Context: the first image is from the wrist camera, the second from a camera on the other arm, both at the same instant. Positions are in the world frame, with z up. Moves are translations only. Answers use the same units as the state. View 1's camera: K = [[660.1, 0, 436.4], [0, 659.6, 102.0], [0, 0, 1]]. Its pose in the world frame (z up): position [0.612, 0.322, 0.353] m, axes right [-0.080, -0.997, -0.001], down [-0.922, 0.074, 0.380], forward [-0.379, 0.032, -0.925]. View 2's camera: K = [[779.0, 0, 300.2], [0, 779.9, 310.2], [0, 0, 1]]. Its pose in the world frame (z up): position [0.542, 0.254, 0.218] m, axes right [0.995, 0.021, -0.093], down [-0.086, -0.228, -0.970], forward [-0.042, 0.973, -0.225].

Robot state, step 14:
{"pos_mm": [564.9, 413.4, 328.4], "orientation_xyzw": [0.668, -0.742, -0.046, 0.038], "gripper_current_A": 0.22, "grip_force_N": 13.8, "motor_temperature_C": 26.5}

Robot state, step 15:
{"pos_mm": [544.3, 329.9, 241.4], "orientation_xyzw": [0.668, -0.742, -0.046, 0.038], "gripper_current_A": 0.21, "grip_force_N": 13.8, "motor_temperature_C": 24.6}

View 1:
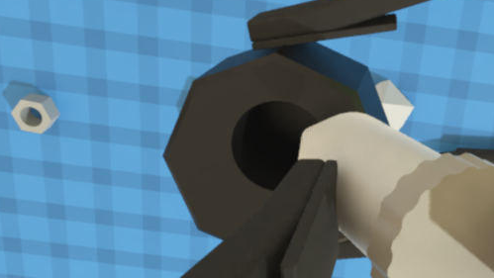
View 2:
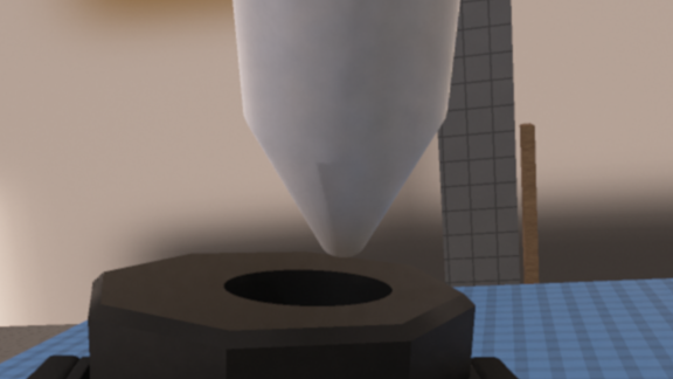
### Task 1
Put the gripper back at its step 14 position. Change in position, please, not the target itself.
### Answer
[20.6, 83.5, 87.0]
